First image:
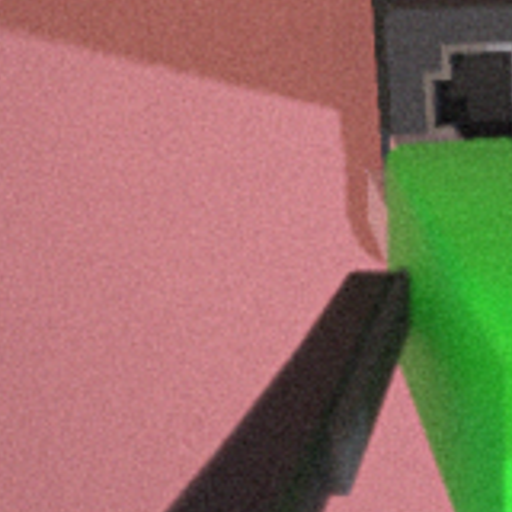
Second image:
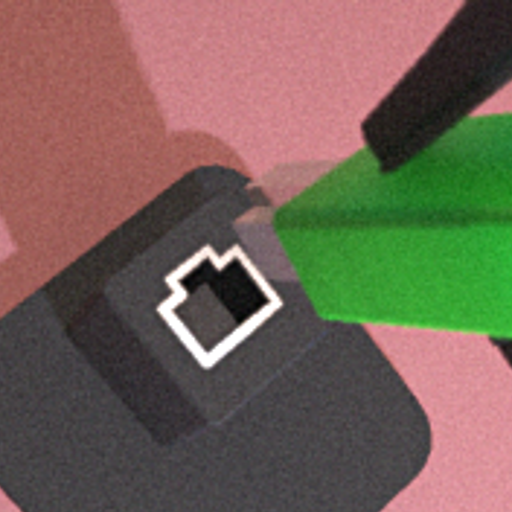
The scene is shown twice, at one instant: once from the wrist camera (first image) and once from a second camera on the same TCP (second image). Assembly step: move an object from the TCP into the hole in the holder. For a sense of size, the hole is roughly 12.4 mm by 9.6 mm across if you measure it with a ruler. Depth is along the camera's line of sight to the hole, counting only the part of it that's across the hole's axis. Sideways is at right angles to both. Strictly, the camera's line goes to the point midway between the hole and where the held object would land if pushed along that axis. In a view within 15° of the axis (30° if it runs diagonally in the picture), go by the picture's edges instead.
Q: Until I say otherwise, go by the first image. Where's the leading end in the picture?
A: [424, 190]
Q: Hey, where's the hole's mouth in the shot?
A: [483, 102]
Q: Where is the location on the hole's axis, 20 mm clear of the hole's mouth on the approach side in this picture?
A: [464, 149]
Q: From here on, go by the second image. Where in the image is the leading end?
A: [284, 223]
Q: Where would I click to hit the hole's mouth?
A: [221, 306]
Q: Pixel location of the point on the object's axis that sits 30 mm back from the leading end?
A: [447, 221]
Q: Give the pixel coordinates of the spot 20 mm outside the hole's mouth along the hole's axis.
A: [269, 267]
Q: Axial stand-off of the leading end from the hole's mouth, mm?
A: 32 mm
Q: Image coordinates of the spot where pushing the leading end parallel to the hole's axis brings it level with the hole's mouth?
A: [204, 292]
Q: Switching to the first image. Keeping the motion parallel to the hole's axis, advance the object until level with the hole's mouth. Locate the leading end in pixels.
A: [461, 108]
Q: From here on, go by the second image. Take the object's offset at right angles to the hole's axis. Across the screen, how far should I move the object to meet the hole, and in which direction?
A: 2 mm to the right
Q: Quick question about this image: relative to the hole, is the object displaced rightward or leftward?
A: It's displaced leftward.
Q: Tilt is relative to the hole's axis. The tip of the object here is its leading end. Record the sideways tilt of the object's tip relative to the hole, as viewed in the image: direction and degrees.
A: Left, 11.2°
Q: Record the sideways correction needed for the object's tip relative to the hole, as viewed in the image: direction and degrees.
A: Right, 11.2°
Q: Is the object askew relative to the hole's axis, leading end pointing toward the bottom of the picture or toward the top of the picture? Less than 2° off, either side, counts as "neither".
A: up
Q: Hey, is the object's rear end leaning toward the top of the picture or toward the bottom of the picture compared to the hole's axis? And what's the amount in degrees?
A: down, 13.5°
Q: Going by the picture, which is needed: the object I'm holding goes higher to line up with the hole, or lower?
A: lower
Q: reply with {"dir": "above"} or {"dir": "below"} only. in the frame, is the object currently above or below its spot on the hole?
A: {"dir": "above"}
